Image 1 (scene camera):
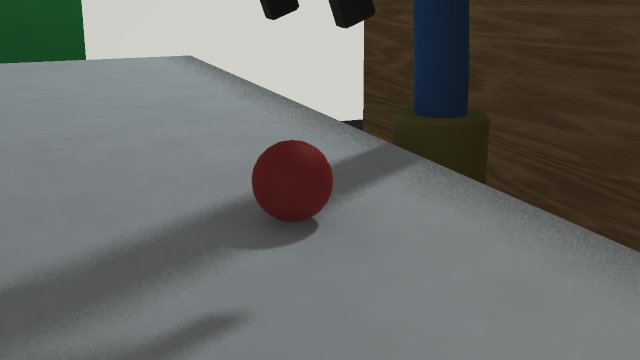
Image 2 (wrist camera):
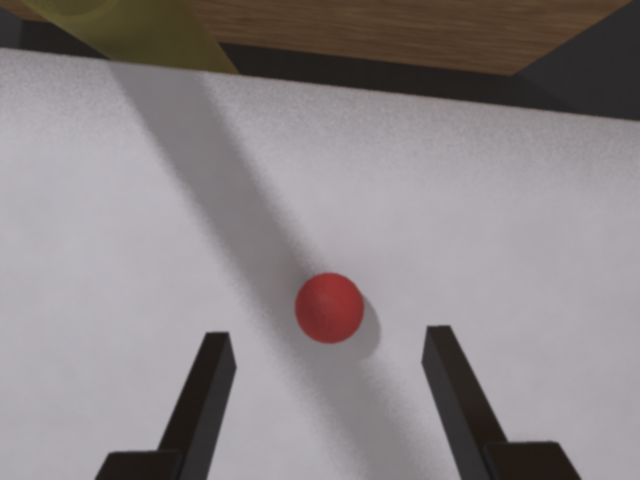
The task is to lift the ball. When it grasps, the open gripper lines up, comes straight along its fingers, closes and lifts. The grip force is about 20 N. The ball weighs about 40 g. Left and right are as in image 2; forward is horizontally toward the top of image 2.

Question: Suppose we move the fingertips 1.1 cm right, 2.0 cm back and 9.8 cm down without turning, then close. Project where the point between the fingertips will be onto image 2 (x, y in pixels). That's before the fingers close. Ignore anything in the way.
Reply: (341, 308)

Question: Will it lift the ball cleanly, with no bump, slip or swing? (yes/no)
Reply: yes
